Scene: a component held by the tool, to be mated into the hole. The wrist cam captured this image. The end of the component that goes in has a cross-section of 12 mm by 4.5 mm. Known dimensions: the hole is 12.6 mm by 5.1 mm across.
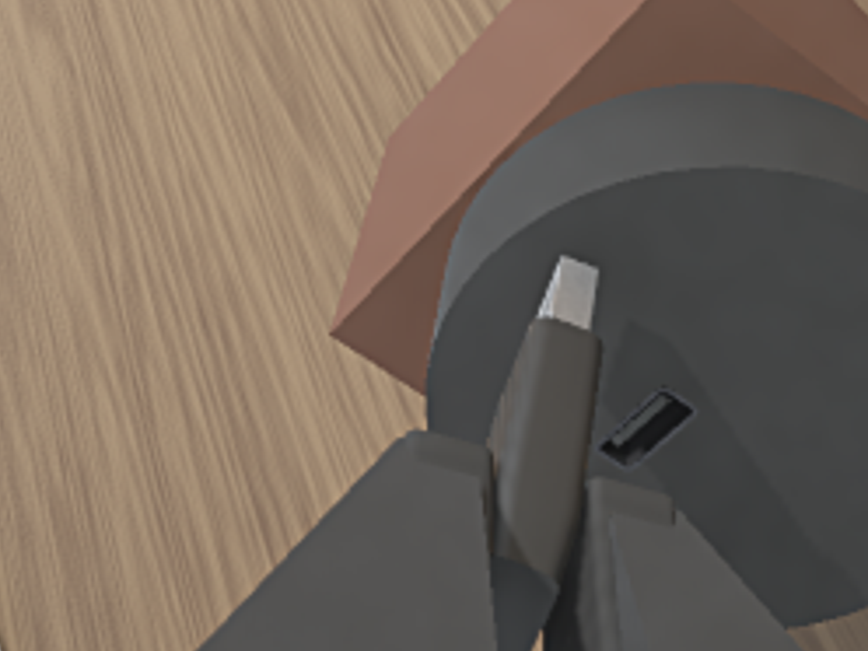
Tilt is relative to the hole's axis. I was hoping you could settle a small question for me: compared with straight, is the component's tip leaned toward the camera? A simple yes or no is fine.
No
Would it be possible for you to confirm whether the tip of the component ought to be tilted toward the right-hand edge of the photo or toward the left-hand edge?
It ought to be tilted toward the left-hand edge.
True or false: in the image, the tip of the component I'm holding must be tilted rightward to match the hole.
False
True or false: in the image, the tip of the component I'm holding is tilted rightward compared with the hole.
True
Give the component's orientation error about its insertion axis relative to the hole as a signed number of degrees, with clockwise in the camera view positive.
-20°
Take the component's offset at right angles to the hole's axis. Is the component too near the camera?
Yes
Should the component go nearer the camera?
No
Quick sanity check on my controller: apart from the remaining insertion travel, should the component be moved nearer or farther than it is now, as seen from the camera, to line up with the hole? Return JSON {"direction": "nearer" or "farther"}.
{"direction": "farther"}
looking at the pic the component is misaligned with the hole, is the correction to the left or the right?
to the right
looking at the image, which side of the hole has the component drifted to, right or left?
left
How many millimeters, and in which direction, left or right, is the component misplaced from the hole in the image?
9.5 mm, left
